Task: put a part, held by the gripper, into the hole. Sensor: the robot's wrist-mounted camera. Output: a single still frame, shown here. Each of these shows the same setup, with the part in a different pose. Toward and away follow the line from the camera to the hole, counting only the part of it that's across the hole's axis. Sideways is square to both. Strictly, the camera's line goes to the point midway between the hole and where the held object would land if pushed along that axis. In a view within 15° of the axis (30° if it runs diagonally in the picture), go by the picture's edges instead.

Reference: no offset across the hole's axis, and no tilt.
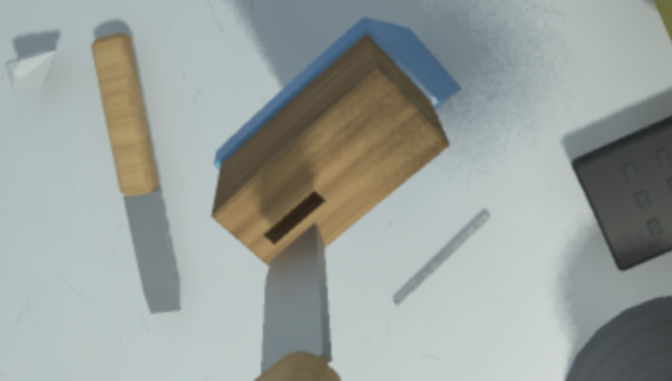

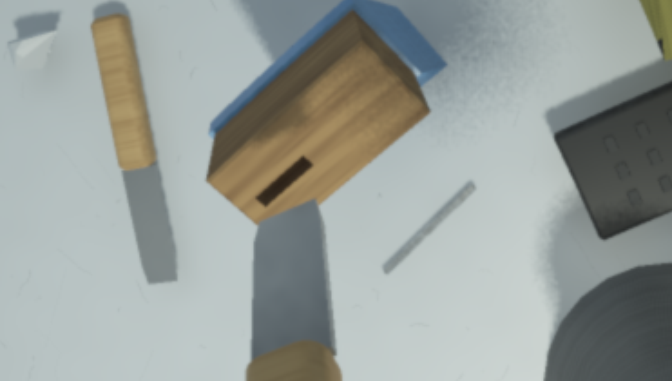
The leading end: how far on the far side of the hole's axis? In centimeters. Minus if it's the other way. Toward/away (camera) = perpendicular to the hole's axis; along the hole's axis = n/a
-0.53
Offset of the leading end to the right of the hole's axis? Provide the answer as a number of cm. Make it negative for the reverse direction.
0.09
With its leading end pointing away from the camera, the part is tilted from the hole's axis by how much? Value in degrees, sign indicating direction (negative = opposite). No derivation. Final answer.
-4.1
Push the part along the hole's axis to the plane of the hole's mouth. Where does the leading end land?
[288, 160]

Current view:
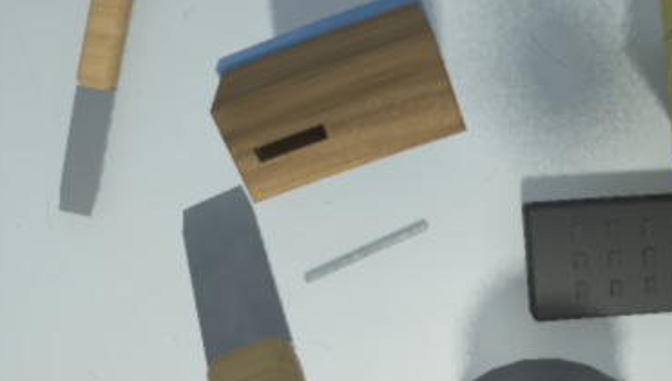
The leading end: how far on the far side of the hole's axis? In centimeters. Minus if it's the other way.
0.78
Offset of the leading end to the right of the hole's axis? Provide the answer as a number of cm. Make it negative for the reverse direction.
-1.39
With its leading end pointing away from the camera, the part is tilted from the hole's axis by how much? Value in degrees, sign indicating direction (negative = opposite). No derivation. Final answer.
-6.7
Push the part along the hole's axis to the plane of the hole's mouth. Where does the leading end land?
[219, 168]

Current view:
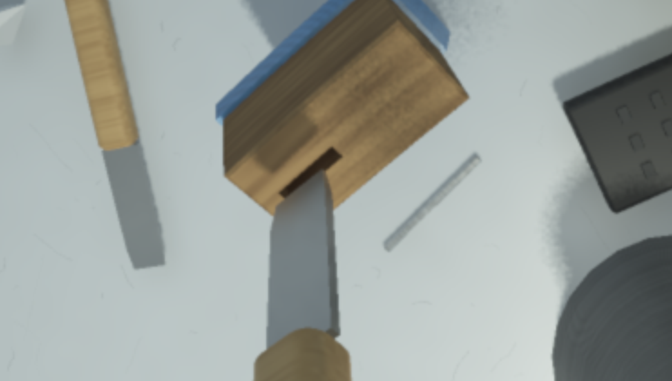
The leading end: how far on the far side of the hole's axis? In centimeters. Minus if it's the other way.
-0.30
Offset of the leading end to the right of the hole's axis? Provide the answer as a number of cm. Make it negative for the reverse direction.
-0.24
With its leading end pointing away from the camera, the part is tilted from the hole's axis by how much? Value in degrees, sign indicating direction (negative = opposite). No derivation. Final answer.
-3.5
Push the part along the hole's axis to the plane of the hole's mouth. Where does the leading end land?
[296, 164]

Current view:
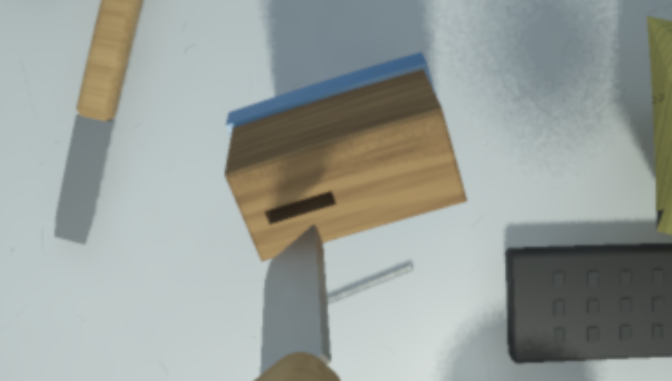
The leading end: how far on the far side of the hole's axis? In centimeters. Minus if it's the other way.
0.15
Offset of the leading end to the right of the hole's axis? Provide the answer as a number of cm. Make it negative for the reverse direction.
-0.15
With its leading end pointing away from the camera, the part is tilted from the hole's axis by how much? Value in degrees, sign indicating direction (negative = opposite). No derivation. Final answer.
0.2
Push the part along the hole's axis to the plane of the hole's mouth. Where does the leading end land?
[293, 213]

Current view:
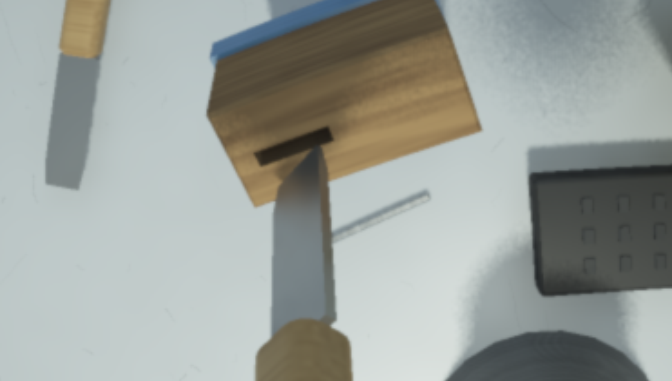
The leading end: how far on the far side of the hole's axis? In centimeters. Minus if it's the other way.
0.31
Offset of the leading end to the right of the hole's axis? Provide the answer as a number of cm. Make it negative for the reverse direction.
0.10
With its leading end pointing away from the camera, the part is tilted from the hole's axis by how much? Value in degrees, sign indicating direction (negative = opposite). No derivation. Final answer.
-6.9
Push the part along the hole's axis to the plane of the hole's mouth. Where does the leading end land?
[299, 160]

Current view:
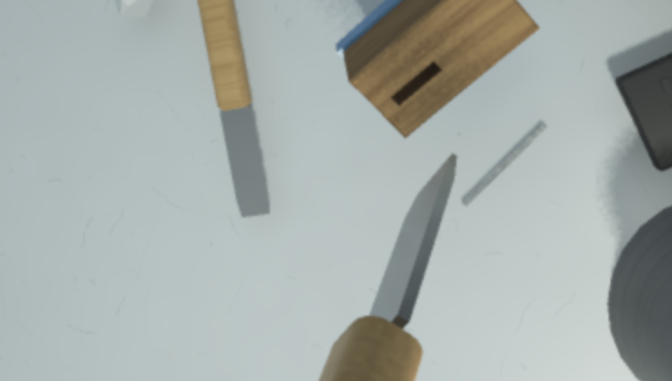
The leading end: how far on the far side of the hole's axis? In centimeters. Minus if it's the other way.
-0.64
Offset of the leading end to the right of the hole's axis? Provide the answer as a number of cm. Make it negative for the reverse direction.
-0.32
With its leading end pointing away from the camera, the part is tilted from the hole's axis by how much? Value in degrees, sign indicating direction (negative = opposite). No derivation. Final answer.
-3.0
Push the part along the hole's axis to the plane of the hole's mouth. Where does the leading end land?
[396, 67]

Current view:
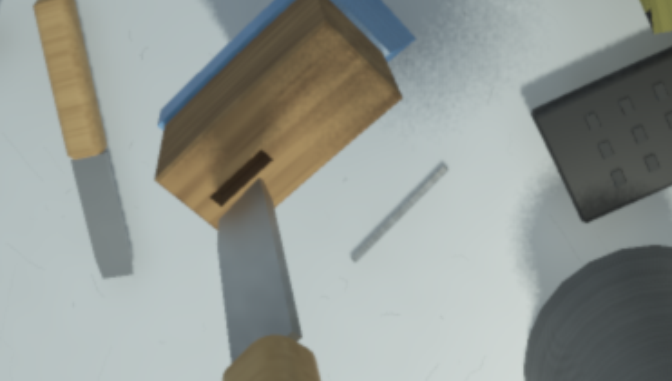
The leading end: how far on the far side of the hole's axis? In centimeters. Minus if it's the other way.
0.02
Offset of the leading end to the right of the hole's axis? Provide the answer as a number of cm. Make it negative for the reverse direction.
-0.01
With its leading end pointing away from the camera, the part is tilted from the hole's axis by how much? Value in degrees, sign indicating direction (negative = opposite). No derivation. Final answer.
-4.5
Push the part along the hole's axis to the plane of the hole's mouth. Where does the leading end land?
[240, 179]
